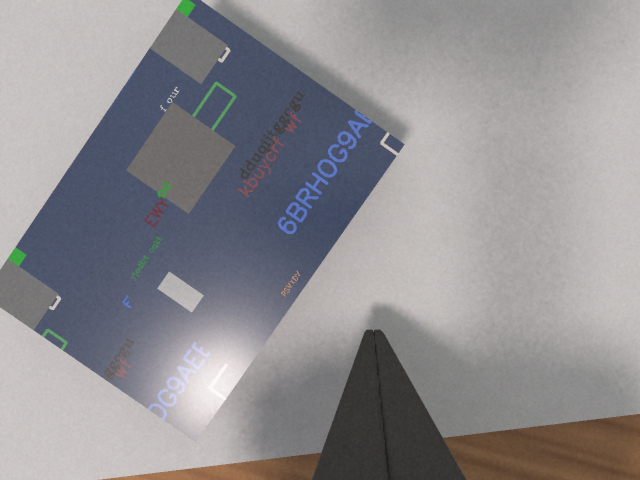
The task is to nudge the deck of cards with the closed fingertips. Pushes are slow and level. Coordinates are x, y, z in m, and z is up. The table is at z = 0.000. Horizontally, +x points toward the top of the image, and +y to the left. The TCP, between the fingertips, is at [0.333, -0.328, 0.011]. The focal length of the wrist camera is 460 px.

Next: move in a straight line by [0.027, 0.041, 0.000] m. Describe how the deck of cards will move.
It slides along with almost no turn.
